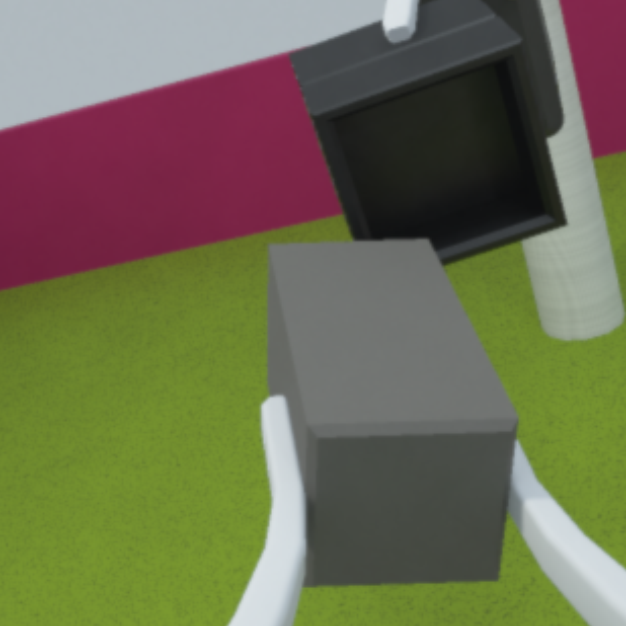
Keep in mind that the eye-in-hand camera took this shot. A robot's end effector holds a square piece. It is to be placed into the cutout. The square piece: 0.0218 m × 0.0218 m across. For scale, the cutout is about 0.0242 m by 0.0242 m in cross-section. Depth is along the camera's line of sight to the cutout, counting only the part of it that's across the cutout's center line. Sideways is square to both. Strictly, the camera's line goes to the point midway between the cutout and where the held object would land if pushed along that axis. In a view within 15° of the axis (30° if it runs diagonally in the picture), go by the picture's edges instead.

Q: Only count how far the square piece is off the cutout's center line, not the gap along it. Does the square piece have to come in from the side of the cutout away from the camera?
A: Yes

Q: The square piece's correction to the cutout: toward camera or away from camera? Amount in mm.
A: Toward camera, 11.1 mm.

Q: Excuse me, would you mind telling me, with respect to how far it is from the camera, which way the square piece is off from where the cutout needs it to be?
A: Too far from the camera

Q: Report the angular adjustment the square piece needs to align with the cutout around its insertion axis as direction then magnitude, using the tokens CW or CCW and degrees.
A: CCW 19

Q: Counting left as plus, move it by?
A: -20.1 mm

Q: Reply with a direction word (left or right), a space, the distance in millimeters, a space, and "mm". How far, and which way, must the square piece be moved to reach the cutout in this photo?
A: right 20.1 mm
